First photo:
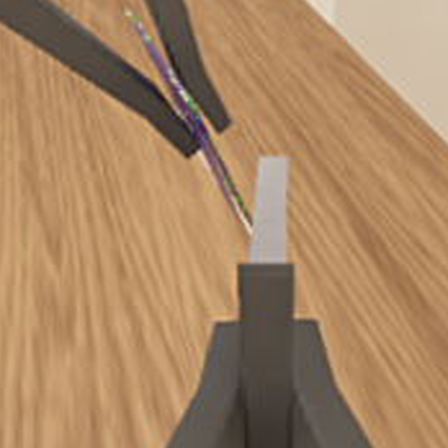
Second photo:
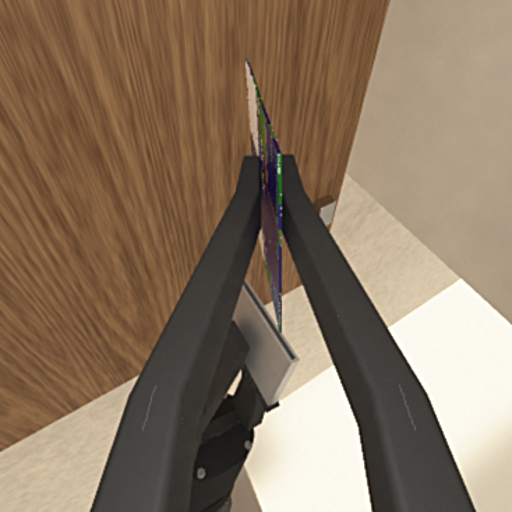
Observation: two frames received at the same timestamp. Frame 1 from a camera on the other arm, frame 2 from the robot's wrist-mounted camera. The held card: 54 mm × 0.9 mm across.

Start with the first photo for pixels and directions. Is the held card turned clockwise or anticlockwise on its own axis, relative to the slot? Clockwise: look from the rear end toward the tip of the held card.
clockwise
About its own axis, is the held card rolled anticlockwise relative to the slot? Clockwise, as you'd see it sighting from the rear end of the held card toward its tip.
no
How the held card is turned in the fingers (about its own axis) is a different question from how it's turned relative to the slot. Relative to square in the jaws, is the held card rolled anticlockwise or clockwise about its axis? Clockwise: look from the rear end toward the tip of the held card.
anticlockwise
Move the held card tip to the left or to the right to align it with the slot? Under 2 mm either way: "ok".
right
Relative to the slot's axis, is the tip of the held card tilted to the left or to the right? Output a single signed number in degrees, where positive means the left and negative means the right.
-20
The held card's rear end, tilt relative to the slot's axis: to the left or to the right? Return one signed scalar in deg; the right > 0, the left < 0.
-20
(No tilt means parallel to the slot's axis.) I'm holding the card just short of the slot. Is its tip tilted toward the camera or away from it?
Toward the camera.
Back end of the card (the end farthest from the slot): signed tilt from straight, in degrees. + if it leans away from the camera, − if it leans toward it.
3°
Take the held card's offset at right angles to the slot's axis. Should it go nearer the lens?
No
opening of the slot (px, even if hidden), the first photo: (273, 291)
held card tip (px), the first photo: (244, 210)
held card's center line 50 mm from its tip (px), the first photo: (194, 131)
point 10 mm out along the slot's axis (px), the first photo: (275, 264)
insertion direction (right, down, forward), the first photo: [-0.08, 0.66, -0.74]
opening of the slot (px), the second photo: (261, 309)
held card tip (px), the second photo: (267, 273)
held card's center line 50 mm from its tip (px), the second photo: (264, 189)
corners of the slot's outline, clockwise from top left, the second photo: (233, 269), (236, 268), (295, 357), (291, 359)
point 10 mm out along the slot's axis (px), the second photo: (266, 295)
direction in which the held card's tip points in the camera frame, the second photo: [0.05, 0.75, 0.66]
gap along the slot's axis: 29 mm
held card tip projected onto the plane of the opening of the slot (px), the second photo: (250, 317)
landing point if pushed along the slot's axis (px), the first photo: (236, 282)
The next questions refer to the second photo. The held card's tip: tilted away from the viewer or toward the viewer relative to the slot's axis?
away
